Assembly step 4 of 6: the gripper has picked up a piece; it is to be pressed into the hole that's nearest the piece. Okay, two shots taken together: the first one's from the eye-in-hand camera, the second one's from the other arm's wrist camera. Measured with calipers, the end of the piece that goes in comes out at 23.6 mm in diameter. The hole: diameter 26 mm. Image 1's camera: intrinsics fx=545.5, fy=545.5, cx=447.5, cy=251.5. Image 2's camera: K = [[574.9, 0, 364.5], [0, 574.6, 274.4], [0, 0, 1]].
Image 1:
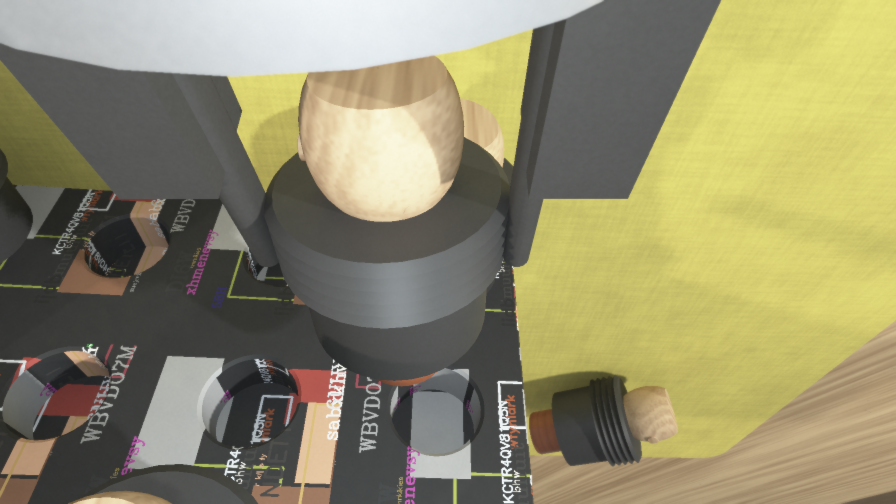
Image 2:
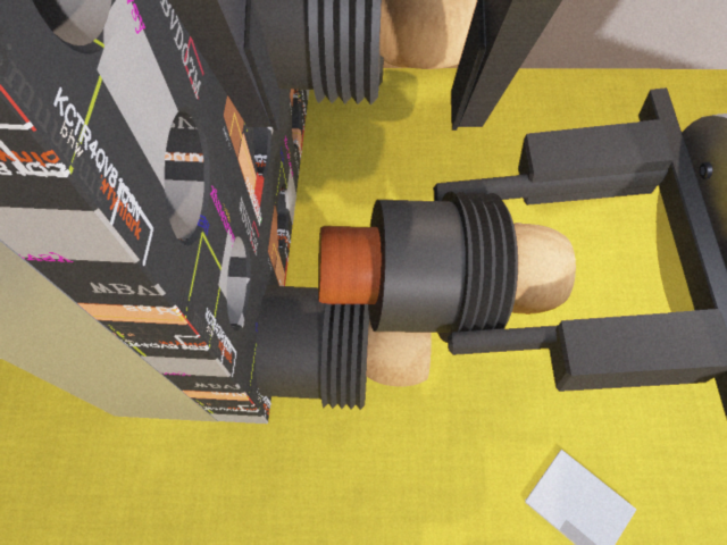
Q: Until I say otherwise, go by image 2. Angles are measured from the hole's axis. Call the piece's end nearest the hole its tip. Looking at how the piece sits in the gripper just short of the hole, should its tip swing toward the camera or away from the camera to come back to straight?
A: Its tip should swing 8° away from the camera.
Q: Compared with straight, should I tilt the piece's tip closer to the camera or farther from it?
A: Farther from the camera.
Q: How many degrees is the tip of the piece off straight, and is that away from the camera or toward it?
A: 8°, toward the camera
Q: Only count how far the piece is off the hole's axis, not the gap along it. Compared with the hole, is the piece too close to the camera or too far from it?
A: Too far
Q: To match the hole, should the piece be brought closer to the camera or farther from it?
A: Closer
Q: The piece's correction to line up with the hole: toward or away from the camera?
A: Toward
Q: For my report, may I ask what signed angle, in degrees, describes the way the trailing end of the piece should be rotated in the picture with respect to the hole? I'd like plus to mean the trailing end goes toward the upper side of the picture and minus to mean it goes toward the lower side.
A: -2°
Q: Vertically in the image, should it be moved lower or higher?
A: Lower
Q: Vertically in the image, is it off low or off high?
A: High
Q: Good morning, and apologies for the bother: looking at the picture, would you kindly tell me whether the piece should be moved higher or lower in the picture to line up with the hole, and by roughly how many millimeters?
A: Lower, by 6.4 mm
